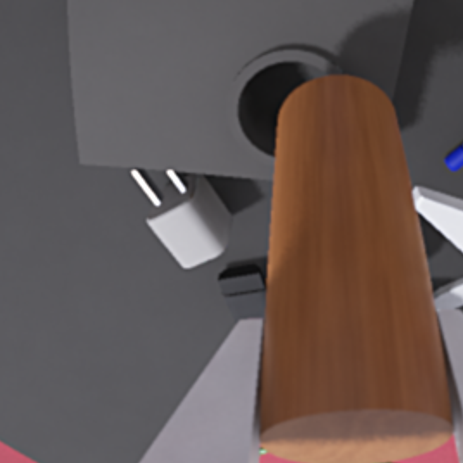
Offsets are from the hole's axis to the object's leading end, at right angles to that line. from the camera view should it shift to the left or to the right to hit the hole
to the left
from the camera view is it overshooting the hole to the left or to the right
to the right
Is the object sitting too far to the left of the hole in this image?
No
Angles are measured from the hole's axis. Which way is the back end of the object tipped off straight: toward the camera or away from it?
The back end is tipped away from the camera.
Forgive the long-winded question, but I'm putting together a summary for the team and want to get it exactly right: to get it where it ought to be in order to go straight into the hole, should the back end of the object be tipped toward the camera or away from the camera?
Toward
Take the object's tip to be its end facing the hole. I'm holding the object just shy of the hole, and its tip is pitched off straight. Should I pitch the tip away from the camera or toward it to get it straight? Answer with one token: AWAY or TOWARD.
AWAY
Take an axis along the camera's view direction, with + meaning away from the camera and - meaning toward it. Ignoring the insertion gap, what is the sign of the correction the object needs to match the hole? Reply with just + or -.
+
